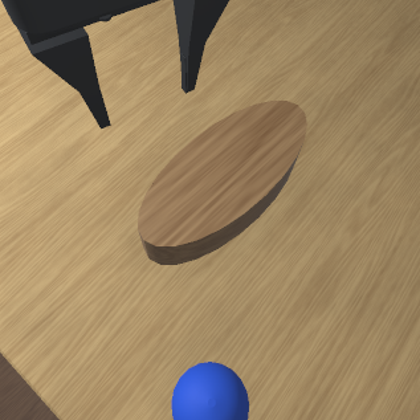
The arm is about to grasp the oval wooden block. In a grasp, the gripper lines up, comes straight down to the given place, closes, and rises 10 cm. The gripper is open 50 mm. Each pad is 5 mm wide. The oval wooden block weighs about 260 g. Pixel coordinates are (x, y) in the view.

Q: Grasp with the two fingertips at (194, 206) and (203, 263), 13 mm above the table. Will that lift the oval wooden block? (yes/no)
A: no
